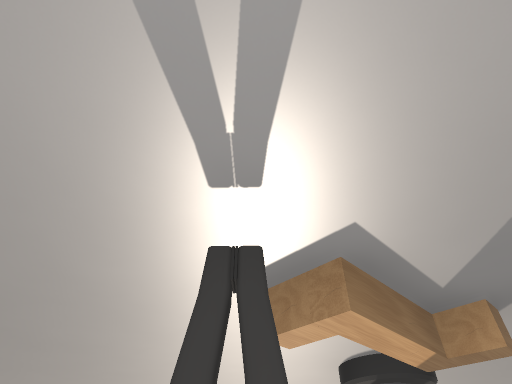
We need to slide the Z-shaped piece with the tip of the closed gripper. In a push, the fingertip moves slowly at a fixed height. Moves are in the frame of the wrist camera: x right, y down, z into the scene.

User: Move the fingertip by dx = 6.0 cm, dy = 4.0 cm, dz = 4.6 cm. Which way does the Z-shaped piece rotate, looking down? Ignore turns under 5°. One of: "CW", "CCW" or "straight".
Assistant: straight

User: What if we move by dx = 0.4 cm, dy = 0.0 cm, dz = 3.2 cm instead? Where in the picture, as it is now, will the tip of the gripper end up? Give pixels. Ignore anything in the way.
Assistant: (247, 242)

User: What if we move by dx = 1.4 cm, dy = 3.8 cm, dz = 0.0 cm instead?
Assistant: (269, 346)
